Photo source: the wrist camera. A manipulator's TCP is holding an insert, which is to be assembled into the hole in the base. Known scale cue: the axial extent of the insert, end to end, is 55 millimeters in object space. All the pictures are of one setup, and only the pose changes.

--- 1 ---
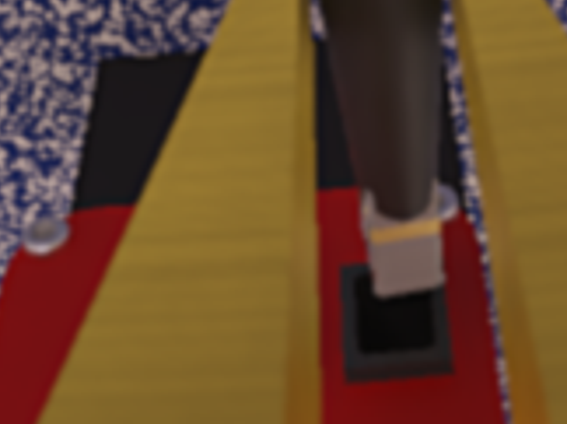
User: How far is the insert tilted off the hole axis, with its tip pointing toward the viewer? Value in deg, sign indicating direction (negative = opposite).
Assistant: 2
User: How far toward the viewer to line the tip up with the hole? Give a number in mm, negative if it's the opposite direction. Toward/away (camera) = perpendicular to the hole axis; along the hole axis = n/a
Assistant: 5.0
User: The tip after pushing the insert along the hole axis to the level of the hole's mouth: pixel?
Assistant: [404, 275]

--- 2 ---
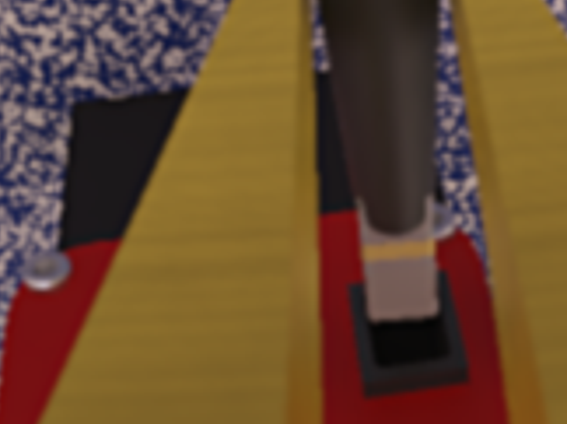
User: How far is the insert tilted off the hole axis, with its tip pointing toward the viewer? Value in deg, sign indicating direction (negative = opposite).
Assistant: 6
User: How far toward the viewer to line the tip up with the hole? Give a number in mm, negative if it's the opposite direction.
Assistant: -0.4
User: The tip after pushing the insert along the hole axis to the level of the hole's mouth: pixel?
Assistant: [404, 327]

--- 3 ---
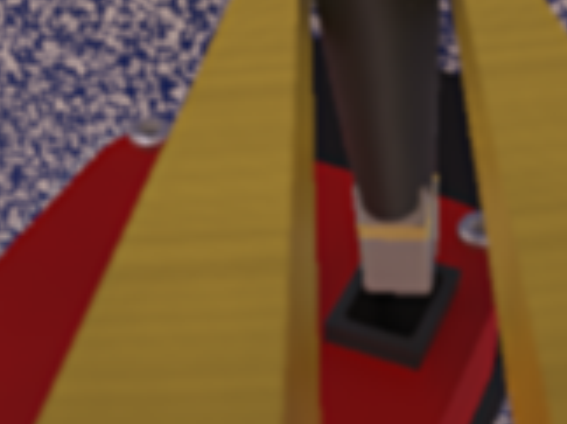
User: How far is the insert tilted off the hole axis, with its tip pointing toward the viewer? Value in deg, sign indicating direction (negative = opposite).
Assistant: -4
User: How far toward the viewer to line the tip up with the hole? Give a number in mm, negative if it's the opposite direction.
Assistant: -2.2
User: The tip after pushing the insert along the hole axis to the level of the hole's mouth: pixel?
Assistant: [398, 309]

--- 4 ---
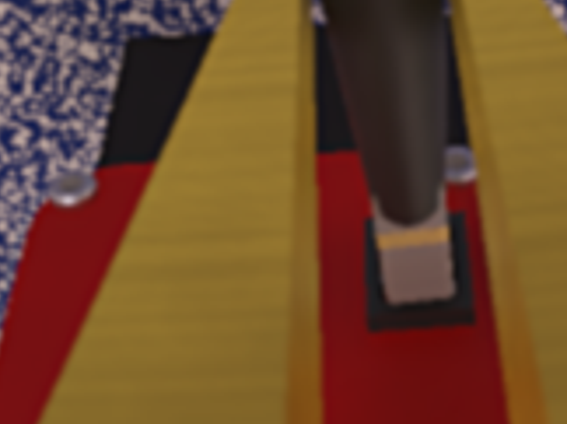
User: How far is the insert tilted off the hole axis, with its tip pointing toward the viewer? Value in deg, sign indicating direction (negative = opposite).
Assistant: 2
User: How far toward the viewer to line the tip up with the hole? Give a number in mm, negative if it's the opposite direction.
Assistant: -1.8
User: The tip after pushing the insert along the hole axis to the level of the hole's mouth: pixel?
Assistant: [417, 272]

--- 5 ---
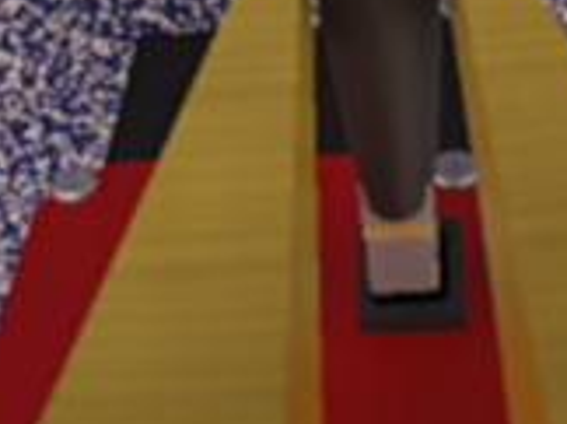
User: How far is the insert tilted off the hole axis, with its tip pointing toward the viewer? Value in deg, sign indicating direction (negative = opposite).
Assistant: 0
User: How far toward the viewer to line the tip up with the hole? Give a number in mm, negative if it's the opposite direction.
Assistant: 0.1
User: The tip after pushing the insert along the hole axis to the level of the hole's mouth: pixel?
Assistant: [404, 265]

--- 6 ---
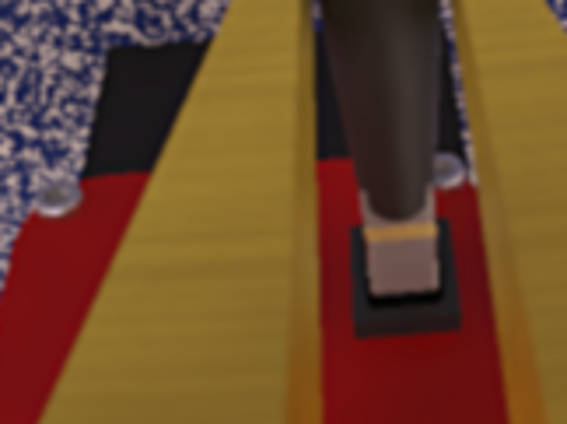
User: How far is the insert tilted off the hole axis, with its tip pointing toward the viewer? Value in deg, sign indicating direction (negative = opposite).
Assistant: 0
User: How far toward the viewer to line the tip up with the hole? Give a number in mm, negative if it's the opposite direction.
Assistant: 0.0
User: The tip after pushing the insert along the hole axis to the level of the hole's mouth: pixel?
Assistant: [403, 268]

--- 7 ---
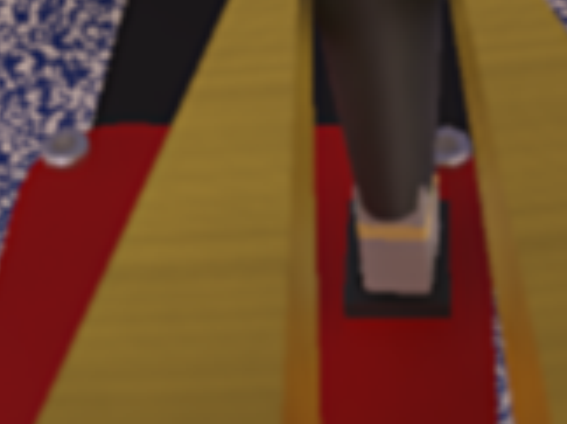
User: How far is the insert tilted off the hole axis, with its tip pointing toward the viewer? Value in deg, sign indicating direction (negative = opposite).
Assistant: 6
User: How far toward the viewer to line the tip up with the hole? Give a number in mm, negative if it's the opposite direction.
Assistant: -2.0
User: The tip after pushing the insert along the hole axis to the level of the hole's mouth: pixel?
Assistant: [402, 262]
